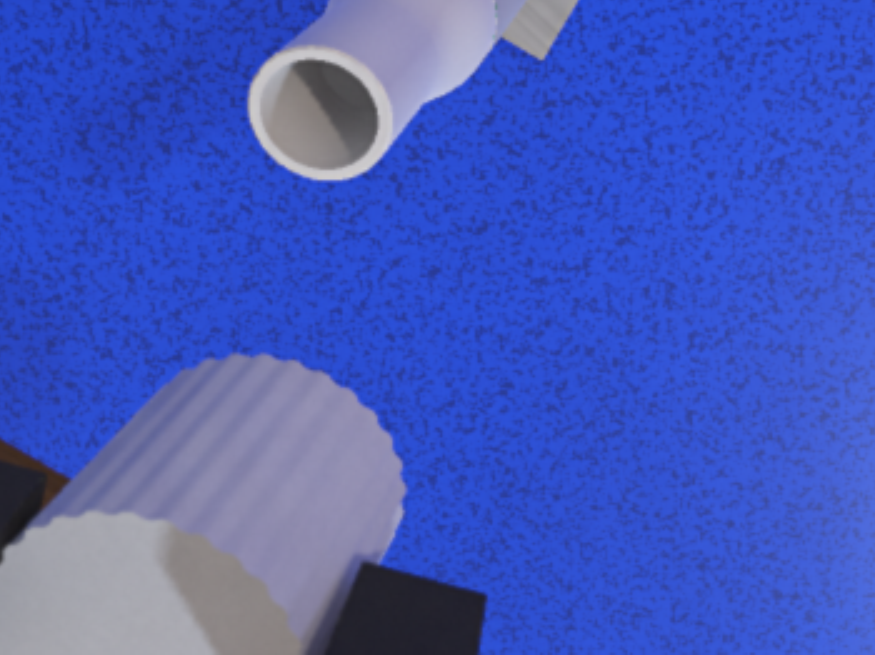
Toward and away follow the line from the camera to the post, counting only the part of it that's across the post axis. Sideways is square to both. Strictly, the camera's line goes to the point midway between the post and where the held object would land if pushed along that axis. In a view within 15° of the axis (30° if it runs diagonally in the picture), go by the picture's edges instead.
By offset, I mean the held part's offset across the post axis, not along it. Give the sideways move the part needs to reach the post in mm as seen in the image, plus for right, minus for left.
-16.2 mm
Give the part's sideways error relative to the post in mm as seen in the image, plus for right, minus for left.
+16.2 mm
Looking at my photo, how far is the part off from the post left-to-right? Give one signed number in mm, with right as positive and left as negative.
+16.2 mm
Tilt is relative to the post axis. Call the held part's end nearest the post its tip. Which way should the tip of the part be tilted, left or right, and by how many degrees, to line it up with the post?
Left, 3.3 degrees
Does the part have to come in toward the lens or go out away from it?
in
